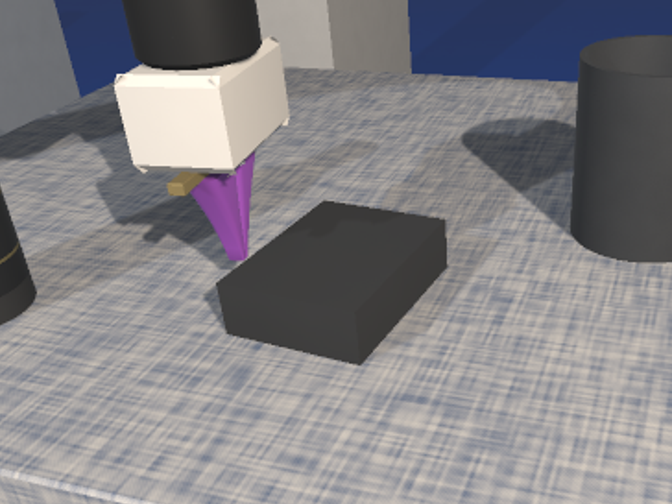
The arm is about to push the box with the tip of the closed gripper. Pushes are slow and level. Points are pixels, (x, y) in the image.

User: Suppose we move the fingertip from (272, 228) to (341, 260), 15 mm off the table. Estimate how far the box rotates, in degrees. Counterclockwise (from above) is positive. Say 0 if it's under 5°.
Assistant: -11
